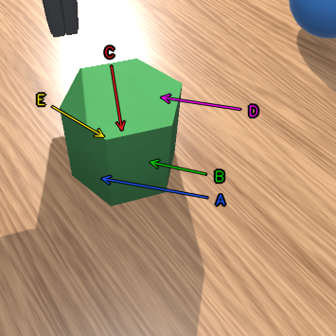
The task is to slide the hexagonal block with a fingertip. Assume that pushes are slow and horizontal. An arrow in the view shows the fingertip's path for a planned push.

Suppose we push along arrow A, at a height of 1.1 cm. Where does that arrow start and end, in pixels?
From (207, 197) to (102, 178)

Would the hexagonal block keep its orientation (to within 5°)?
No.
